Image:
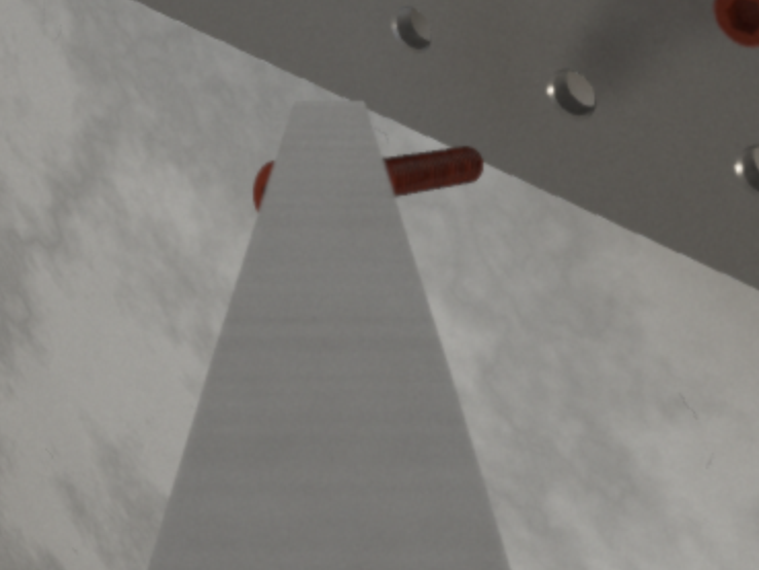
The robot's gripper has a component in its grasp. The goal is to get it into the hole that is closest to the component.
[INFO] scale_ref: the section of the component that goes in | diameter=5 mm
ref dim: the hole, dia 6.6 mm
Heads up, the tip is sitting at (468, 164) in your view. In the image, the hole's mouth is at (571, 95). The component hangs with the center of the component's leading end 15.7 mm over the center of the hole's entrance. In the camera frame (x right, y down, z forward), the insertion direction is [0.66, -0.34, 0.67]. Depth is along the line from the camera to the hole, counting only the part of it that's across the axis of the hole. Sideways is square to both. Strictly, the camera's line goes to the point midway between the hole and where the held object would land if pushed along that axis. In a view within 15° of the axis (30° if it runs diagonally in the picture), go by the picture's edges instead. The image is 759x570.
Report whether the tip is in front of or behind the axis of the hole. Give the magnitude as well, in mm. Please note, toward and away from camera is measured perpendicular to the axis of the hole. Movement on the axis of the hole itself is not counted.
8 mm behind
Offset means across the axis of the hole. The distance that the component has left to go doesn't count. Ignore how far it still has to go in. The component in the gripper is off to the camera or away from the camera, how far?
Away from the camera, 8 mm.
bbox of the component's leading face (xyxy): [453, 146, 484, 182]
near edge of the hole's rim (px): (586, 84)
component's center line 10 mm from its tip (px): (427, 171)
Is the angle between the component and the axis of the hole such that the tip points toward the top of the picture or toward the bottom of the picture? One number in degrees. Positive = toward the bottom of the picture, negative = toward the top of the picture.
13
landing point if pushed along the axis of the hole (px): (534, 118)
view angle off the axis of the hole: 41 deg
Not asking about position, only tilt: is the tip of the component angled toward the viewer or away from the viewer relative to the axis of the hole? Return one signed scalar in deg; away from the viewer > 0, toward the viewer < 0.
17
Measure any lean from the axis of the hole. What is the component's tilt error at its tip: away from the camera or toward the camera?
The tip is off by 17° away from the camera.
